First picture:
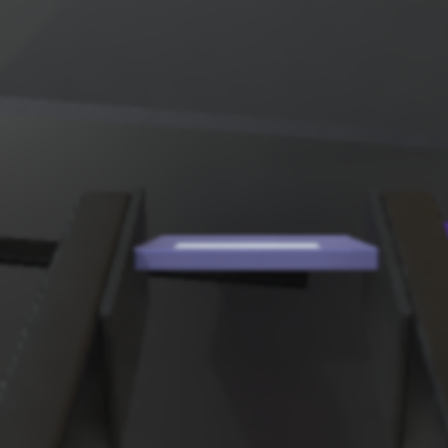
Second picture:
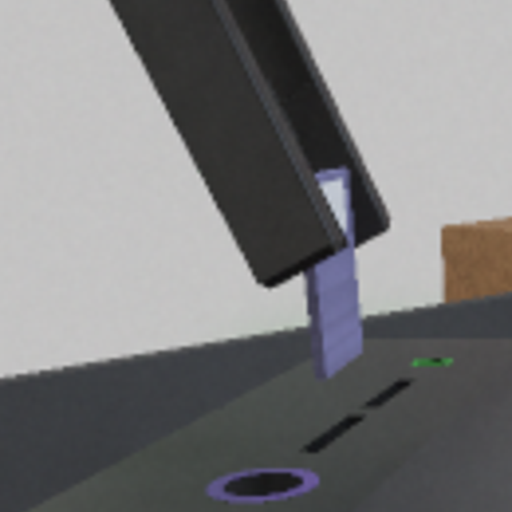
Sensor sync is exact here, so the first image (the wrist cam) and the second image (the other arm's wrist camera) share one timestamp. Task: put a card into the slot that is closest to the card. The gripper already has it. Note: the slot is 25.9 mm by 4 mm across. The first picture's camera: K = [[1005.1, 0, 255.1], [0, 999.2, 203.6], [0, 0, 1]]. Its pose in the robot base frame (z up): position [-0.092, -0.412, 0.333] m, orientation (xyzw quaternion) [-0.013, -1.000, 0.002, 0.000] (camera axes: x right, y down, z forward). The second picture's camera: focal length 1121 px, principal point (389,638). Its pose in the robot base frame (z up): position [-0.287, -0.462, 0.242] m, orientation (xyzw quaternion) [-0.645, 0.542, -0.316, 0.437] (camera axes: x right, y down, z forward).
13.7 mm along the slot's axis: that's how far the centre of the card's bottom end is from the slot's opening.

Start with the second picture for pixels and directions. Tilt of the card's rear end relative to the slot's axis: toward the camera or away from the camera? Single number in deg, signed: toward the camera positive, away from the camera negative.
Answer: 0.1

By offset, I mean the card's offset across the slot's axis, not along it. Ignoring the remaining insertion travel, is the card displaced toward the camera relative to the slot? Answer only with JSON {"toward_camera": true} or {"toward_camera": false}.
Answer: {"toward_camera": true}

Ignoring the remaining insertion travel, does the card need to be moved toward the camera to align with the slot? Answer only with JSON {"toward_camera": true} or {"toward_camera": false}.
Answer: {"toward_camera": false}

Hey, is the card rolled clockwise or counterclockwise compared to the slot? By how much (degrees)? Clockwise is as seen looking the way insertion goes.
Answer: 4.7° counterclockwise

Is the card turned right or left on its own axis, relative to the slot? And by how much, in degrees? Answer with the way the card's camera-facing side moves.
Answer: 4.7° right

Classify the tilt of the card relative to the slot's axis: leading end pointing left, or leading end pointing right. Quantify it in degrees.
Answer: 0.7° right

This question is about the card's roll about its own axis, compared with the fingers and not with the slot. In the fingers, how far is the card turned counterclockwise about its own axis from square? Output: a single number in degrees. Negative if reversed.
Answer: 0.0
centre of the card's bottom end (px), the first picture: (254,244)
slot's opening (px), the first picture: (217,268)
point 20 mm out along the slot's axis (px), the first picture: (211,278)
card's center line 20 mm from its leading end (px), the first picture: (255,252)
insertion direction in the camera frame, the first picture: [0.00, 0.00, 1.00]
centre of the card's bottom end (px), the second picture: (340,365)
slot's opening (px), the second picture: (334,433)
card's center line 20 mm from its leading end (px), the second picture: (329,247)
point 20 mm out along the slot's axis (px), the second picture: (324,324)
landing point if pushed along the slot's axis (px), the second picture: (346,440)
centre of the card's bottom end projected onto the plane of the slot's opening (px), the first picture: (254,240)
